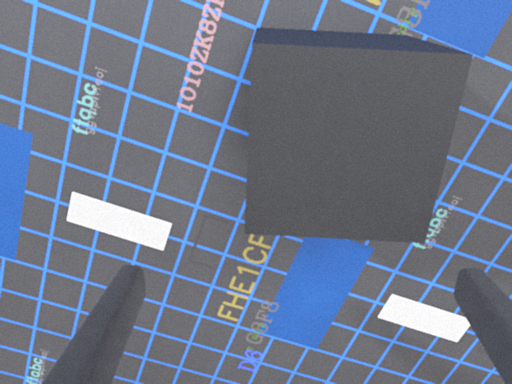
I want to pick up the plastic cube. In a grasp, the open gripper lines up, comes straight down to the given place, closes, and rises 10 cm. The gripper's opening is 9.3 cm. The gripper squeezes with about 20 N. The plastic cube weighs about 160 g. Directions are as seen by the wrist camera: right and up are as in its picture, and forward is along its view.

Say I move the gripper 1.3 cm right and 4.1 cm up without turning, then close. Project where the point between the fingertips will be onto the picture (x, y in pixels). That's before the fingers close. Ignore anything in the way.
(343, 143)

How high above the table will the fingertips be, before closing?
4.9 cm

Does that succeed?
Yes.

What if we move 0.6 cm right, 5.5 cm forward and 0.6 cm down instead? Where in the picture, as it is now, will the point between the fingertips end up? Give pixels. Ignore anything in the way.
(298, 267)

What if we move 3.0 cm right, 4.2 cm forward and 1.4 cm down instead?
(362, 293)

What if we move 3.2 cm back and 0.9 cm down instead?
(313, 352)

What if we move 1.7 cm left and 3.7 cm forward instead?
(245, 261)

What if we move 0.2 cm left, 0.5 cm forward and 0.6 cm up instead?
(290, 257)

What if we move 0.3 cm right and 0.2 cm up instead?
(307, 274)

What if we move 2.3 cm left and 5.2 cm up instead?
(221, 108)
